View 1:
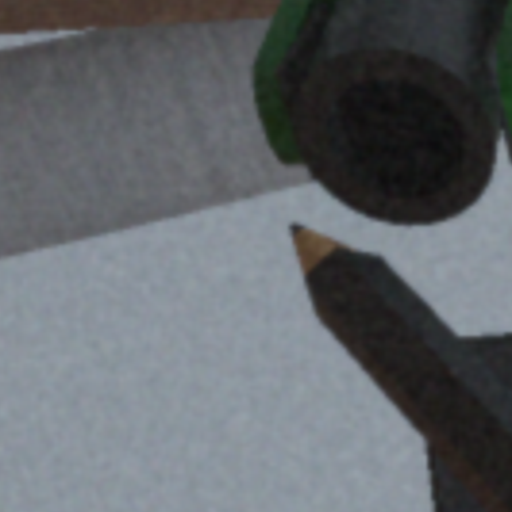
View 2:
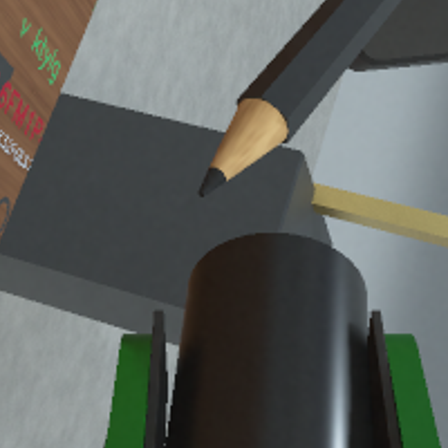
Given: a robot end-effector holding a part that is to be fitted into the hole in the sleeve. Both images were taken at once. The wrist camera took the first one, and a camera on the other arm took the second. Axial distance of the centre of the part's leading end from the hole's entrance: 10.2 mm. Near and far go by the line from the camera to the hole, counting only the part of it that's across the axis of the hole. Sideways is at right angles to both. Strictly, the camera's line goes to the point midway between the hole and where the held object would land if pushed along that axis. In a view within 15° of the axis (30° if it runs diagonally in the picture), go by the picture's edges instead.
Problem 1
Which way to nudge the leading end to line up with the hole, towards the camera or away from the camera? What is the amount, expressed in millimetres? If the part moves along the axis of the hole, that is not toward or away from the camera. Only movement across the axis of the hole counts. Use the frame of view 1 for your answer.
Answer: towards, 6.5 mm
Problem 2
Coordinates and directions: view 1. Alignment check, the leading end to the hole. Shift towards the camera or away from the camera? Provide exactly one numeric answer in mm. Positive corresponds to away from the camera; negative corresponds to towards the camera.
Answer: -6.5
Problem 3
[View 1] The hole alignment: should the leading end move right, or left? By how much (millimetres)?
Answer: right, 5.4 mm
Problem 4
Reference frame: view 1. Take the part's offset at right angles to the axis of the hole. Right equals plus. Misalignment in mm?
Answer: -5.4 mm
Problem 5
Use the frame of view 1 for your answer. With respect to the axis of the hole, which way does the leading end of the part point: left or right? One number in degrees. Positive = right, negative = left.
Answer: -25
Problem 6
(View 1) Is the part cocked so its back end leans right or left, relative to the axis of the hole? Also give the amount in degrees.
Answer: right, 25°
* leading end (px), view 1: [293, 226]
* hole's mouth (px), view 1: [396, 139]
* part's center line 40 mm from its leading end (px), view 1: [494, 444]
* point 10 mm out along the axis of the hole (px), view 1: [383, 185]
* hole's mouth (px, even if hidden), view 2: [277, 295]
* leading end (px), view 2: [200, 194]
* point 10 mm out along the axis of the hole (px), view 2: [280, 219]
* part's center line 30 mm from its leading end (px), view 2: [337, 32]
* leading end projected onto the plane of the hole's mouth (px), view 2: [189, 271]
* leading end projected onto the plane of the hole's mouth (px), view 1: [311, 177]
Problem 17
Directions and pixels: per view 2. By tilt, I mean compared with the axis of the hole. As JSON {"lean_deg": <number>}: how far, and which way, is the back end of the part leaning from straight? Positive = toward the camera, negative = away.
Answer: {"lean_deg": 6}
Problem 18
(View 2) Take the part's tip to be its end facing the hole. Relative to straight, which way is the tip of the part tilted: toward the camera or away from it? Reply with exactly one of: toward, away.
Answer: away
